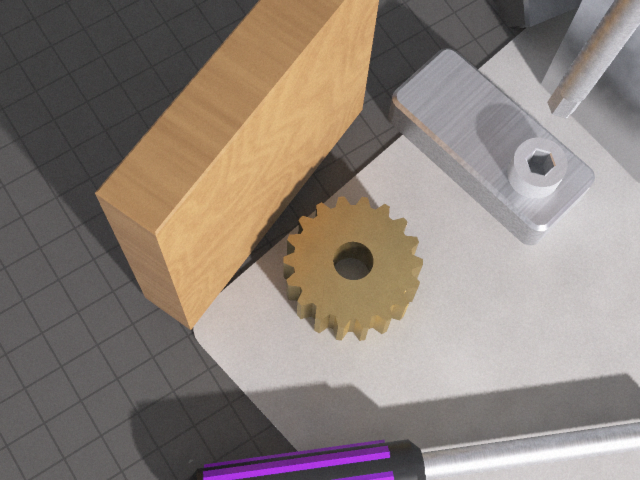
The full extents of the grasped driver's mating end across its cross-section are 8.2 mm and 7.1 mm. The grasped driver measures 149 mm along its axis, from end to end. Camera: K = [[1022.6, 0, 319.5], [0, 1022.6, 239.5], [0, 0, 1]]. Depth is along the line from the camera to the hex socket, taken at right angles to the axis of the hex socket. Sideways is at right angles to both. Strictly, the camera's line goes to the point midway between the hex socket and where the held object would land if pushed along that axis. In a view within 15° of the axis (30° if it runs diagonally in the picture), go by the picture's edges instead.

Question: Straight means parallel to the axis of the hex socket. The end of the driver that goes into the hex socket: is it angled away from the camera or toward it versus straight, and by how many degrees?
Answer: Toward the camera, 5°

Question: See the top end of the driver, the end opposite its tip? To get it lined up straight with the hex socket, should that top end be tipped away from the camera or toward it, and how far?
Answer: Toward the camera, 5 degrees.

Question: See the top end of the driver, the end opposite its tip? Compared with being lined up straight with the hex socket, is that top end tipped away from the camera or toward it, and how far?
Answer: Away from the camera, 5 degrees.

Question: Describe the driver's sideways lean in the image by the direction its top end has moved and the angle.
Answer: Right, 3°

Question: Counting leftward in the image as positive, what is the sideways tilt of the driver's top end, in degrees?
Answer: -3°

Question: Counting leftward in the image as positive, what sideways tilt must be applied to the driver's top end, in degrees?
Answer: 3°

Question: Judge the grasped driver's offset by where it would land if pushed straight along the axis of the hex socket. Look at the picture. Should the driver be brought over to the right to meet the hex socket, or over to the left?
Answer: right

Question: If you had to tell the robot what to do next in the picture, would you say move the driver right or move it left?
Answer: I'd say move it right.

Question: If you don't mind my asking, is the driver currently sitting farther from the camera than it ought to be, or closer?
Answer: farther

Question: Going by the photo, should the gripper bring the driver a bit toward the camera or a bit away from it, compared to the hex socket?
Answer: A bit toward the camera, 0.7 mm.
